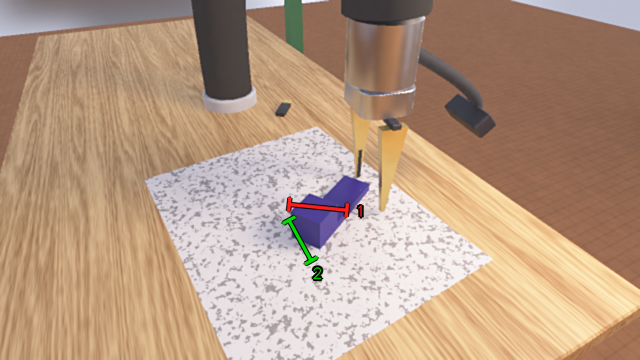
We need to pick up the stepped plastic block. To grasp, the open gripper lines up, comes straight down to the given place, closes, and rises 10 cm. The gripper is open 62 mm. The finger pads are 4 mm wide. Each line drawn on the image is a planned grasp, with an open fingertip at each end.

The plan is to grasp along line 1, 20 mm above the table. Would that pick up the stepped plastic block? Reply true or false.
false
